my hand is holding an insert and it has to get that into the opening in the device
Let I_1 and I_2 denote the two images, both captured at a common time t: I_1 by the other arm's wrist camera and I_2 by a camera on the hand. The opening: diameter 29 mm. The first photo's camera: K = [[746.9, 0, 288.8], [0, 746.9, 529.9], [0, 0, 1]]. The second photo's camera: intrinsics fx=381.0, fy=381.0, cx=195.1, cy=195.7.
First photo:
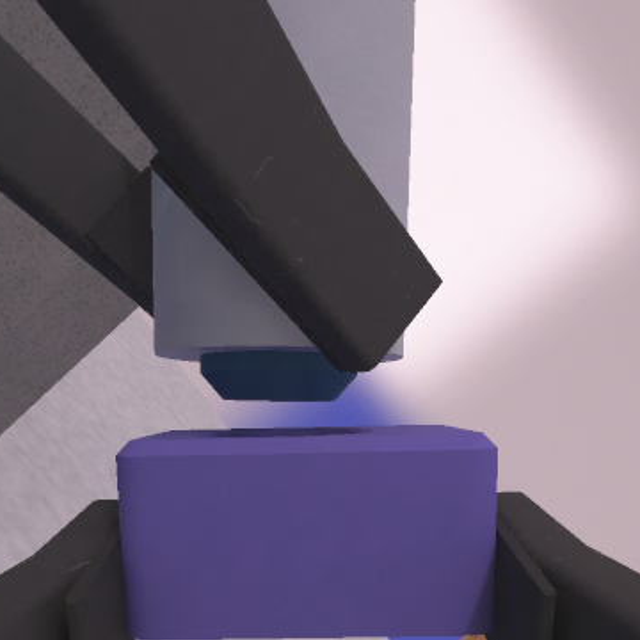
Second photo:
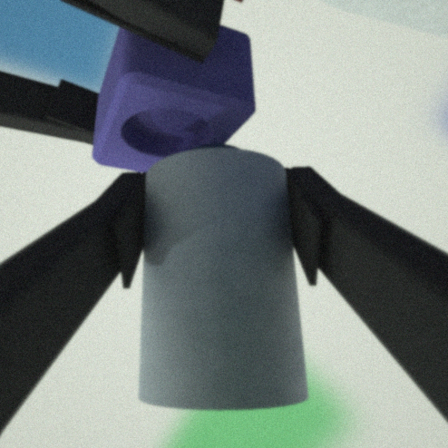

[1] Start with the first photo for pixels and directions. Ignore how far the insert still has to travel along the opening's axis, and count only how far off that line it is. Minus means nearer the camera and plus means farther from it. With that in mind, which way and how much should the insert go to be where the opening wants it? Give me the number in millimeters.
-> -16.4 mm
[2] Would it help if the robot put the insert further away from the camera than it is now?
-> No
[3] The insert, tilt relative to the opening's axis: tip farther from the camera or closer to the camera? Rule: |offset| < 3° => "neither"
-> neither
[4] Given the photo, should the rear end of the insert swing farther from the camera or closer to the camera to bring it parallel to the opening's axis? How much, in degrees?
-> 1° closer
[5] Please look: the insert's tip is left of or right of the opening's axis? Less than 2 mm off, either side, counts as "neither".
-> neither
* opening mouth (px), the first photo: (280, 432)
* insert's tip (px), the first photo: (278, 400)
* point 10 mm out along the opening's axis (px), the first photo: (279, 369)
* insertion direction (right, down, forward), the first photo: [0.02, 0.98, 0.17]
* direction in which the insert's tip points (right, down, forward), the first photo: [-0.01, 0.99, 0.15]
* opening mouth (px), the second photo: (167, 135)
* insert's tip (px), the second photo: (214, 158)
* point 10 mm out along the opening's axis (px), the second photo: (166, 163)
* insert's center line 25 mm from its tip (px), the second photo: (216, 231)
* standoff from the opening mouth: 5.1 mm
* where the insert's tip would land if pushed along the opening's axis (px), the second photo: (214, 144)
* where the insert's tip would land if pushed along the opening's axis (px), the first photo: (279, 428)
